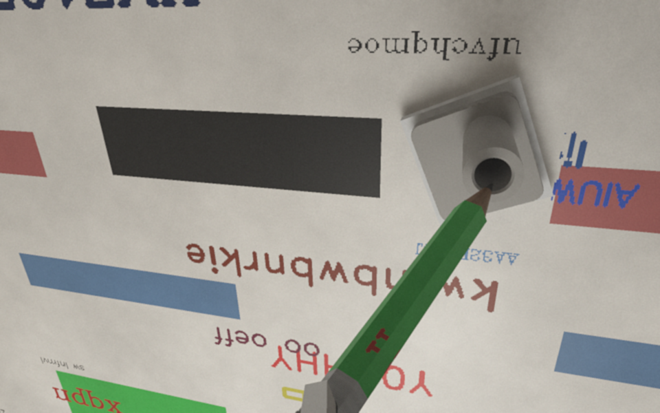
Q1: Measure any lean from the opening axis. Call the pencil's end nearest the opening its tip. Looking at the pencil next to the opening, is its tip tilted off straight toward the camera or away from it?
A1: Its tip is tilted off toward the camera.

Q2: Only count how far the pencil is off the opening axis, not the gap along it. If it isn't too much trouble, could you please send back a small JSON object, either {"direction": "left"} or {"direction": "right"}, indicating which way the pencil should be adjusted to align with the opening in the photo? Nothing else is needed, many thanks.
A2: {"direction": "right"}

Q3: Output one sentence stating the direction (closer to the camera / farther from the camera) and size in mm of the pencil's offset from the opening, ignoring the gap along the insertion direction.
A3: The pencil is 3 mm farther from the camera.

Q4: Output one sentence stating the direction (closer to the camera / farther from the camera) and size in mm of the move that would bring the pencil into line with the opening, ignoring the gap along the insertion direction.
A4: Move it 3 mm closer to the camera.

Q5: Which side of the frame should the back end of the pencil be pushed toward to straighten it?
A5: Right

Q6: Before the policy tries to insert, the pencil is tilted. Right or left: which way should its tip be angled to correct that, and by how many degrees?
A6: Left, 25 degrees
